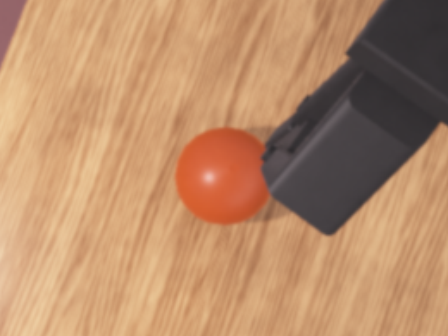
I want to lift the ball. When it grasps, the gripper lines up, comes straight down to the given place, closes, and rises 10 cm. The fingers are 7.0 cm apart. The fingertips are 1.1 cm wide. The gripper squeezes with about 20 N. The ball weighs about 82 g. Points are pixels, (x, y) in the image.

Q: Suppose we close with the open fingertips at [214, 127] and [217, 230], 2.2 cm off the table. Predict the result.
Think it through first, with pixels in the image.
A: Way in: clear.
The fingers overlap it by 4.2 cm from their tips.
Width at the pads: 6.4 cm
Once gripped, the pads press on it head-on.
Weight: about 82 g
Center of mass: [223, 176], 0.3 cm horizontally from the middle of where it's gripped
The pads can hold that.
Answer: It's held firmly, and lifts cleanly.
